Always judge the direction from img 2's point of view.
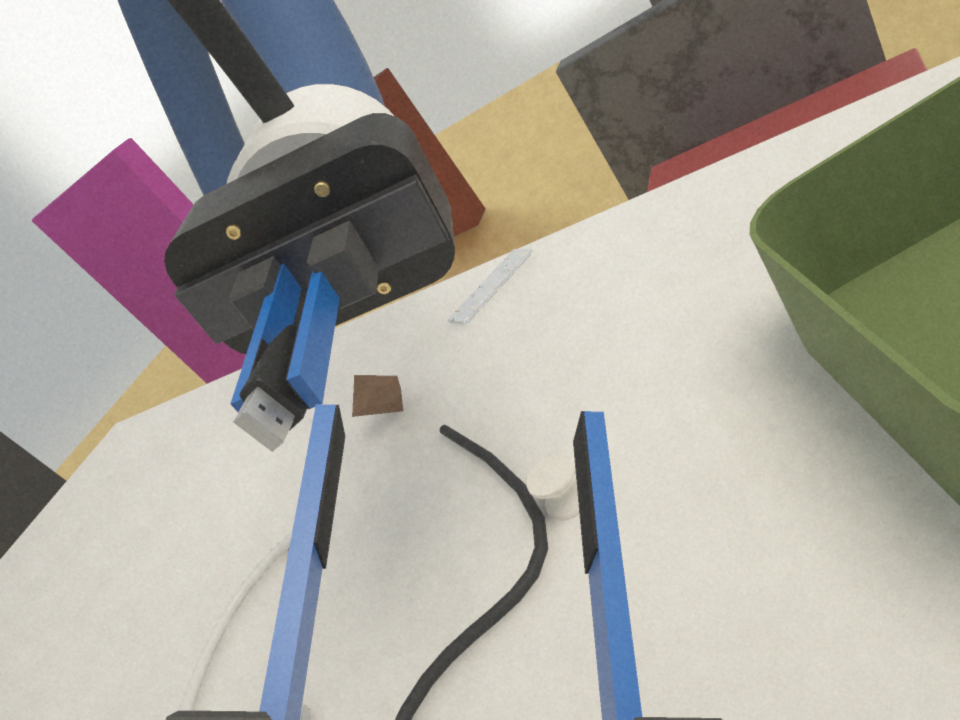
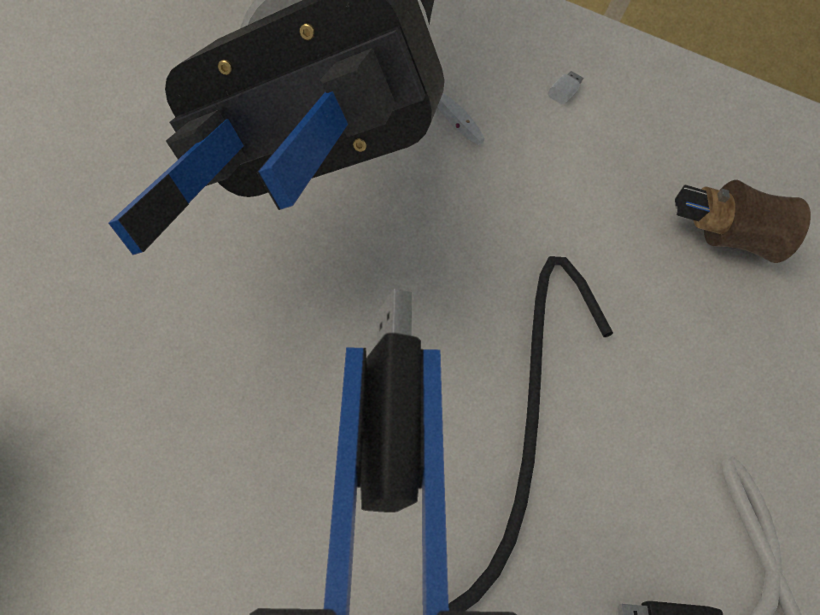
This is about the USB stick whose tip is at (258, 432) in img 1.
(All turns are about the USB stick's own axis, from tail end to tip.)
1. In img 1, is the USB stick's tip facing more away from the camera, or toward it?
Toward
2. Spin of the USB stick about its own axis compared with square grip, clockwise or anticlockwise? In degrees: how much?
19° clockwise
